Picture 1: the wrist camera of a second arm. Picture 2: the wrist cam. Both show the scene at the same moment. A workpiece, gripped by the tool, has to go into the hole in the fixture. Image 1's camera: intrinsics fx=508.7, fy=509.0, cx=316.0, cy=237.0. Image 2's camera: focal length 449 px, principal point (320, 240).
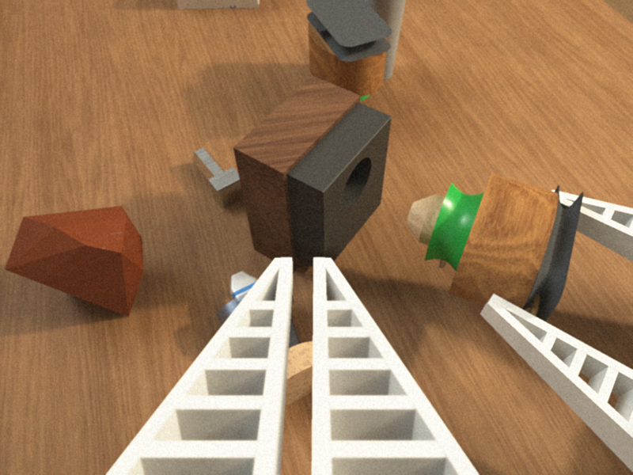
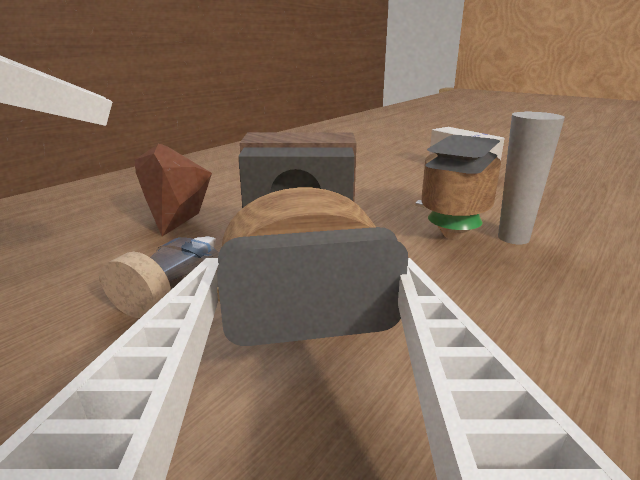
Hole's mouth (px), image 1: (357, 182)
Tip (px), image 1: (410, 213)
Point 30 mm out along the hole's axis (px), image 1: (416, 212)
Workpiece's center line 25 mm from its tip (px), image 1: (468, 231)
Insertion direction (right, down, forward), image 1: [-0.82, -0.45, 0.35]
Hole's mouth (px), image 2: (296, 194)
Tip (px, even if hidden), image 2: (291, 219)
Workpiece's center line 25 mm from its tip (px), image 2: (299, 243)
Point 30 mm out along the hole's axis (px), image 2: (292, 217)
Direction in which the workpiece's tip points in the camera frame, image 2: [-0.18, -0.41, 0.90]
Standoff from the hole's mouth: 27.5 mm
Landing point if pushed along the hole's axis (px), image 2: (294, 197)
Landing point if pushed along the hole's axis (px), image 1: (356, 186)

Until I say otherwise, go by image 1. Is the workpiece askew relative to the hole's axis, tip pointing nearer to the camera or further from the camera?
Nearer

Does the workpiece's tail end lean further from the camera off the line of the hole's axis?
Yes

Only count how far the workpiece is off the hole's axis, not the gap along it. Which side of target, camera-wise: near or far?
Far.

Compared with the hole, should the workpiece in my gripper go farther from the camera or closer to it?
It should go closer to the camera.

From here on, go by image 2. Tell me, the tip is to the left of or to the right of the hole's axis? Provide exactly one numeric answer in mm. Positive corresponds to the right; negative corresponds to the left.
-0.3
